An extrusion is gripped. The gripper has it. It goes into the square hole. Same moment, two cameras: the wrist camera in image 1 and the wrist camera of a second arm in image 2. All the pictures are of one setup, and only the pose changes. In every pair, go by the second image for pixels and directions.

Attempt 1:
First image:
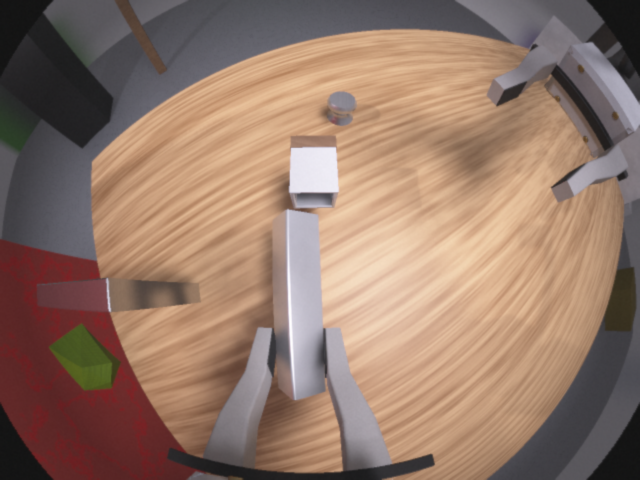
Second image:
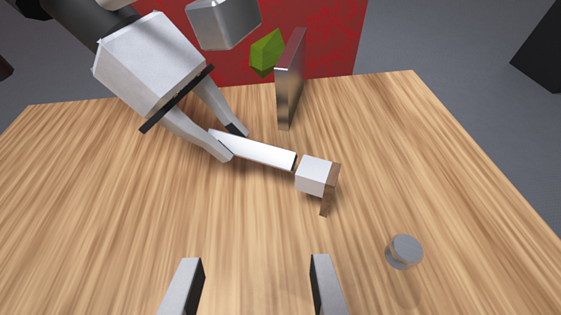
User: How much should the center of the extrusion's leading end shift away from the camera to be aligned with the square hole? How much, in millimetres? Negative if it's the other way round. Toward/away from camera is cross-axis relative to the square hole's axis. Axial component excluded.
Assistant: -8.6

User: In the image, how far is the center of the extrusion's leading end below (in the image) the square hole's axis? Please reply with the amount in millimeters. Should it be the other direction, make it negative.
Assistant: -7.2

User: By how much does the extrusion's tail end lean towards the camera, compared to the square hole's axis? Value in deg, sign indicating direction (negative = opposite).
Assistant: 2
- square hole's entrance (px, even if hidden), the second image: (299, 171)

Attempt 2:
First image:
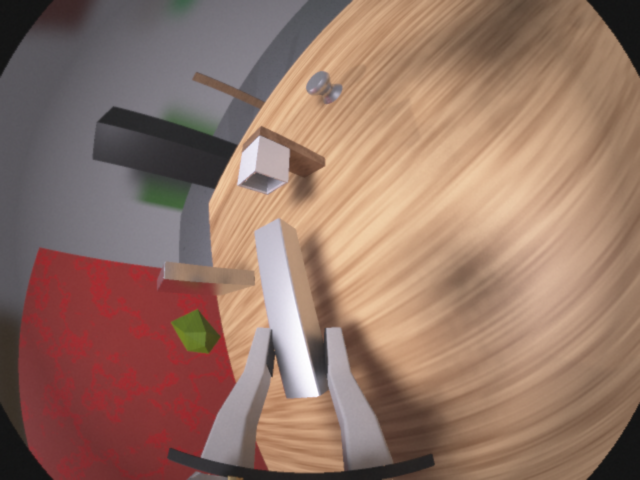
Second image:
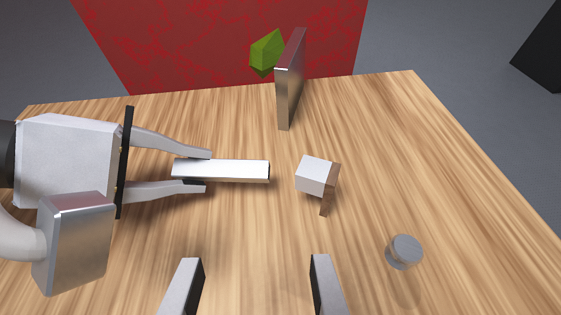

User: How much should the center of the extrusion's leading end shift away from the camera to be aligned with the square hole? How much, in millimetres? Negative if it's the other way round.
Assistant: -6.5

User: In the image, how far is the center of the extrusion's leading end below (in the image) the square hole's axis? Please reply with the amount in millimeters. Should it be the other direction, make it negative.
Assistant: 8.5

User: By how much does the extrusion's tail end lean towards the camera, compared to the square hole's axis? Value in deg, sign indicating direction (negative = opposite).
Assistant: 10
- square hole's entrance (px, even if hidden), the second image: (299, 171)

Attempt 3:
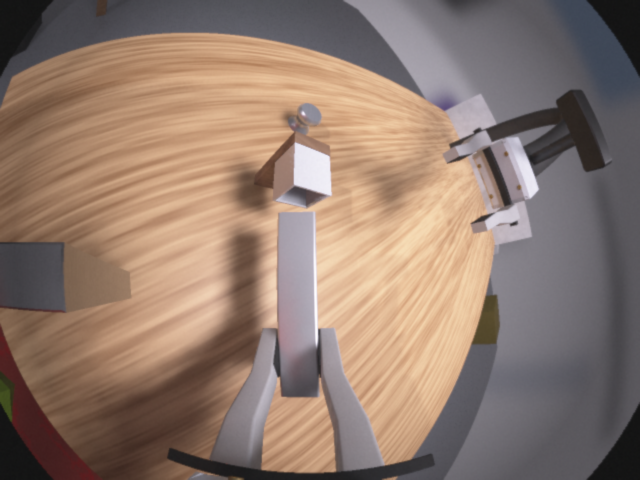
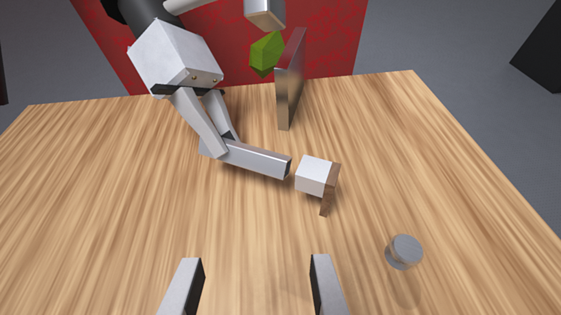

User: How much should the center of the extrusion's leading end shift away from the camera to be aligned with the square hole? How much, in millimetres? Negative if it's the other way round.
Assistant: -1.9

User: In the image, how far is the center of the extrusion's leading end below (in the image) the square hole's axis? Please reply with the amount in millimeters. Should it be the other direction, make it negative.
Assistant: -0.2

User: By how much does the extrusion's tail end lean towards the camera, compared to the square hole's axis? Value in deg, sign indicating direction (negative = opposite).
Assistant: 0
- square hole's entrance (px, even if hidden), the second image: (299, 171)

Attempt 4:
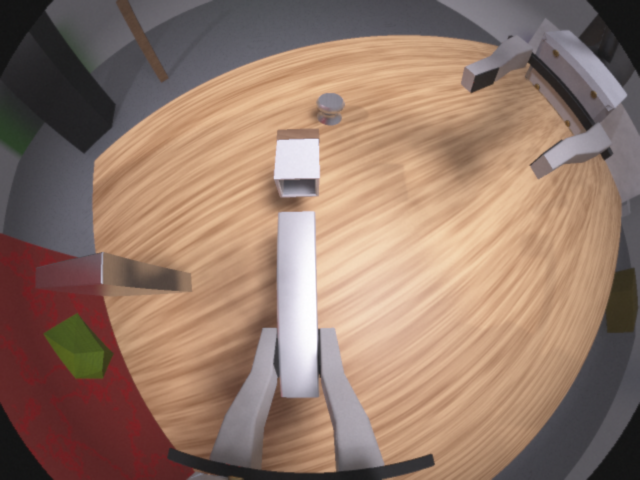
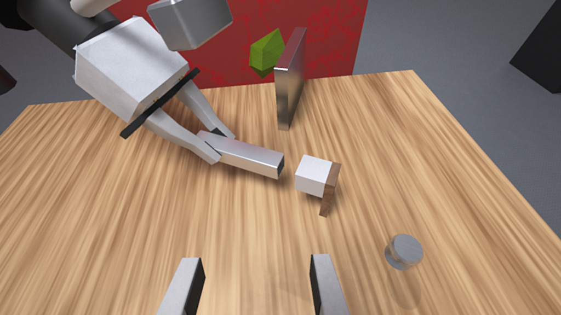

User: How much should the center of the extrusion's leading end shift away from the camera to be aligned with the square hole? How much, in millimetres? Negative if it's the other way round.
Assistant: 0.0

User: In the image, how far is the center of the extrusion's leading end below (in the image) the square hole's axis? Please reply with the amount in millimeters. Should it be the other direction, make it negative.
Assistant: 0.0

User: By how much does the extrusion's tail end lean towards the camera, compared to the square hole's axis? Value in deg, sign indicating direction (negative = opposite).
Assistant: 0
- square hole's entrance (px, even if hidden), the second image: (299, 171)

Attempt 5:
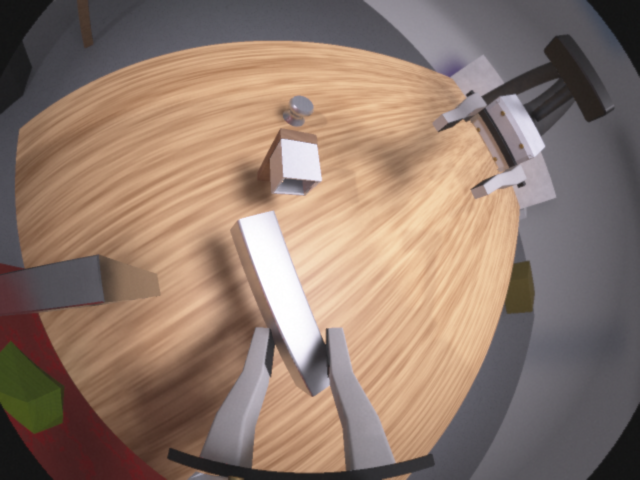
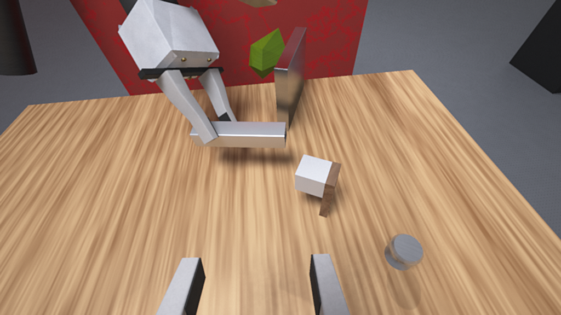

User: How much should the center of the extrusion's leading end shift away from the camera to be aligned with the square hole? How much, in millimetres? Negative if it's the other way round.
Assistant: -11.1

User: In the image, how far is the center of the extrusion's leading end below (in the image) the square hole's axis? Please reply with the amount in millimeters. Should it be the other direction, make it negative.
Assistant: -31.4

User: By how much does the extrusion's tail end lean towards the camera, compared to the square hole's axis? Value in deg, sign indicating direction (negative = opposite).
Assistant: 9
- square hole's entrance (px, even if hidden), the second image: (299, 171)

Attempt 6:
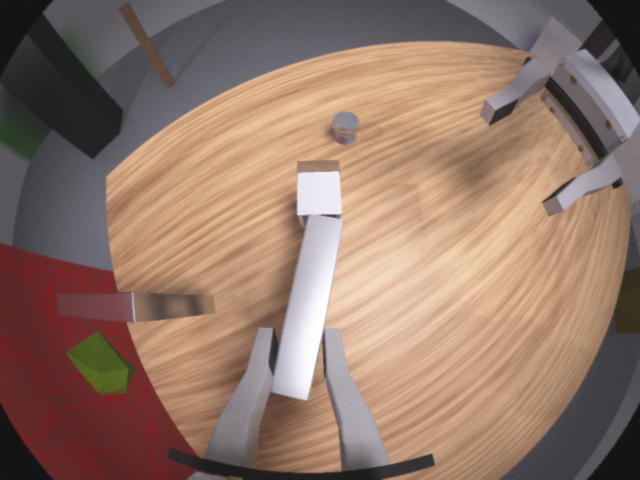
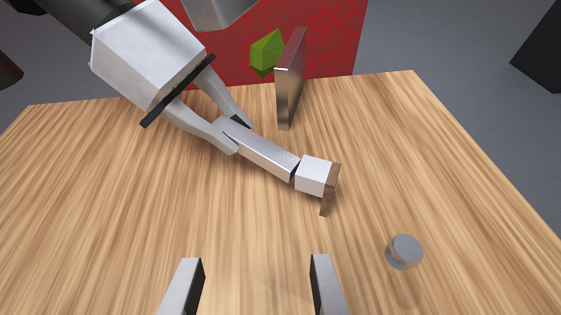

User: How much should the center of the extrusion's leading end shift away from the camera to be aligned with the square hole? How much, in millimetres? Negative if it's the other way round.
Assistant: 5.8

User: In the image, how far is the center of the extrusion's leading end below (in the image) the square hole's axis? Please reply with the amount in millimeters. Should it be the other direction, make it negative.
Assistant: 0.6

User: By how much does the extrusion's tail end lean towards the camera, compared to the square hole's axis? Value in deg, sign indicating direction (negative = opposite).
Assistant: -2
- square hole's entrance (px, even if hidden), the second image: (299, 171)
